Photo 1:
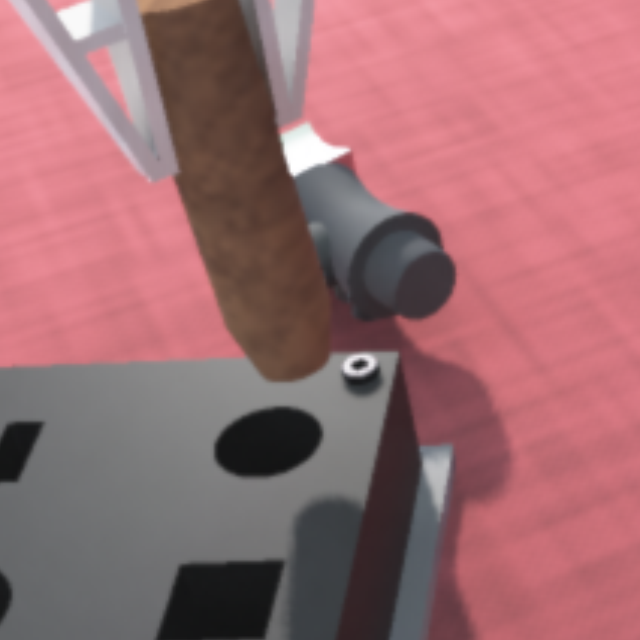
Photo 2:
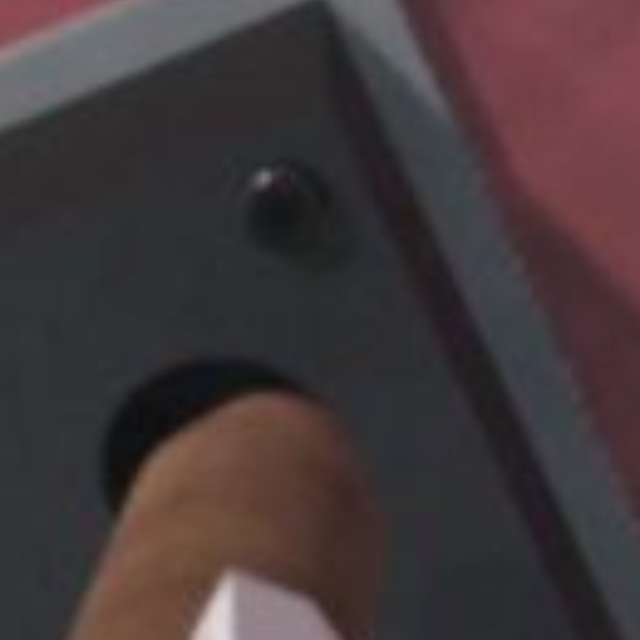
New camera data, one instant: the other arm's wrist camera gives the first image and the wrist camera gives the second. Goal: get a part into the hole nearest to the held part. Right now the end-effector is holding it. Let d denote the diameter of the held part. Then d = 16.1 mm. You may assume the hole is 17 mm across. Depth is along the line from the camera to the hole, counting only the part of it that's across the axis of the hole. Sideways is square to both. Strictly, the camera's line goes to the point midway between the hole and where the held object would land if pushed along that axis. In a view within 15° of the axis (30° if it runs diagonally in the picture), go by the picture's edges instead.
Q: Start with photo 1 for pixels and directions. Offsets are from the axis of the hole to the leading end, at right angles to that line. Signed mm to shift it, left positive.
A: 7.0 mm
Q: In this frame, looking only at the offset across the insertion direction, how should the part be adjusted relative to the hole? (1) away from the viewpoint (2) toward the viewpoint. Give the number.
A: 2
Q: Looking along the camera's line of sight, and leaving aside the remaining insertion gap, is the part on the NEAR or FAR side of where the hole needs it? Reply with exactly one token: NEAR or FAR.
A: FAR
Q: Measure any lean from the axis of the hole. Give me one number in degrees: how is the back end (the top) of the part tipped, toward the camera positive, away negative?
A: -7°
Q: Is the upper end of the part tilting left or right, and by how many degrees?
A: Left, 3 degrees
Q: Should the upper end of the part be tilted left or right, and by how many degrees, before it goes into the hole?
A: Right, 3 degrees
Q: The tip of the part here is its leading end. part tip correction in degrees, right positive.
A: -3
